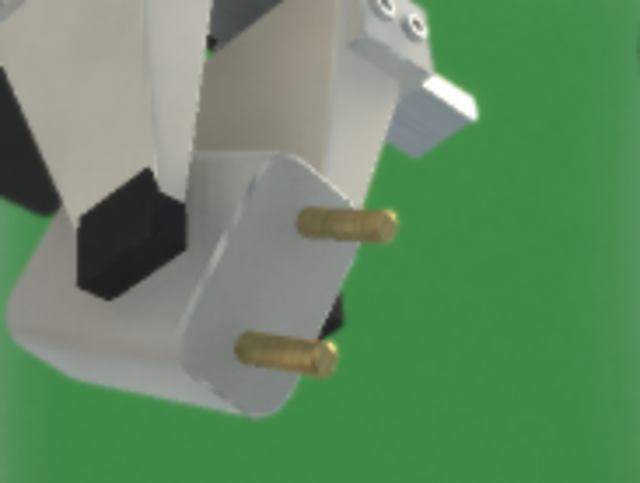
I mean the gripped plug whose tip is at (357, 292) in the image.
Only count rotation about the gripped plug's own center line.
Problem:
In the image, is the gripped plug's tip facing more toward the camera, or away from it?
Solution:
Toward
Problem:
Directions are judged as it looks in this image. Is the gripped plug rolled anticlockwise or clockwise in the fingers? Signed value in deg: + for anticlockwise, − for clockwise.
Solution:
-8.8
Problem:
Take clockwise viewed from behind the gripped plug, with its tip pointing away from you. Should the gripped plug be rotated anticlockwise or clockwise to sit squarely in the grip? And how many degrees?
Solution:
Clockwise, 8.8°
